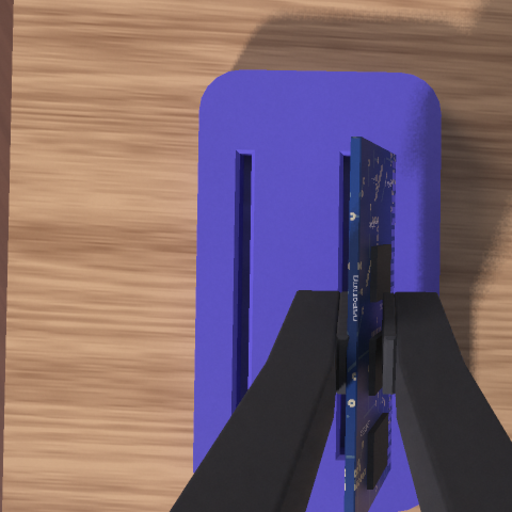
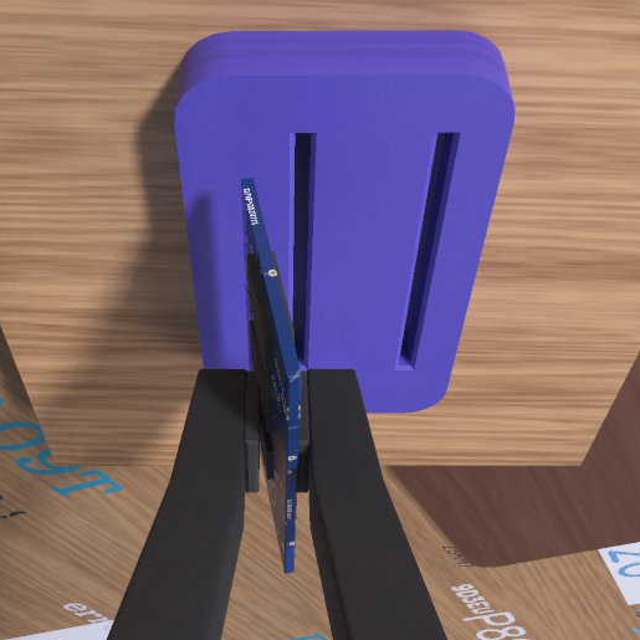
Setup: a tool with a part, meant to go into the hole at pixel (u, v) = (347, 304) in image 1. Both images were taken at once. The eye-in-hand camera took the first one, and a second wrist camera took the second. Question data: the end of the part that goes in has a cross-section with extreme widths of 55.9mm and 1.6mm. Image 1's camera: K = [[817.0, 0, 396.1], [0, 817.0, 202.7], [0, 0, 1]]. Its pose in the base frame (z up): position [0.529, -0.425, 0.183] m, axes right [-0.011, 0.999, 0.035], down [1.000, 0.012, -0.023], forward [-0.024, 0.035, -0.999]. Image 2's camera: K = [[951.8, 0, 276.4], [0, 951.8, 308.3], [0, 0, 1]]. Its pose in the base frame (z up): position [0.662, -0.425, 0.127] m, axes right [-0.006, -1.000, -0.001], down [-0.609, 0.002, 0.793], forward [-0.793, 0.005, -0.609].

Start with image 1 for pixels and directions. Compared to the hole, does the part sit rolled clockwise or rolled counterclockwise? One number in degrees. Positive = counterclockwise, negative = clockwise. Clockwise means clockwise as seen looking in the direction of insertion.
0
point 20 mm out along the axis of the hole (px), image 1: (344, 317)
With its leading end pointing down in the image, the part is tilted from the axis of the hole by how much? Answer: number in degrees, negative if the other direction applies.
0
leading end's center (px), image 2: (251, 307)
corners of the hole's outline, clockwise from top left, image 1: (343, 156), (355, 156), (351, 454), (339, 454)
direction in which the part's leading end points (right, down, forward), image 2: [-0.19, -0.78, 0.60]
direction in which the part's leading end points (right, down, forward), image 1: [0.15, 0.02, 0.99]
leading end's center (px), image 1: (389, 311)
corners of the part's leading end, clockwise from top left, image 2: (240, 182), (252, 180), (259, 400), (250, 402)
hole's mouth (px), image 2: (300, 269)
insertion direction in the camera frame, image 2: [0.00, -0.79, 0.61]
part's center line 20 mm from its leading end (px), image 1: (368, 324)
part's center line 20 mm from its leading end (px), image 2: (275, 416)
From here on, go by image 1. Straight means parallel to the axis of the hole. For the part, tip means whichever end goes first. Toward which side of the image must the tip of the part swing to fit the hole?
Left
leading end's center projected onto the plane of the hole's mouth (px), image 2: (252, 268)
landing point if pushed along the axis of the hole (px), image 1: (388, 306)
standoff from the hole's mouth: 7.8 mm
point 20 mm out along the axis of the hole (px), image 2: (302, 374)
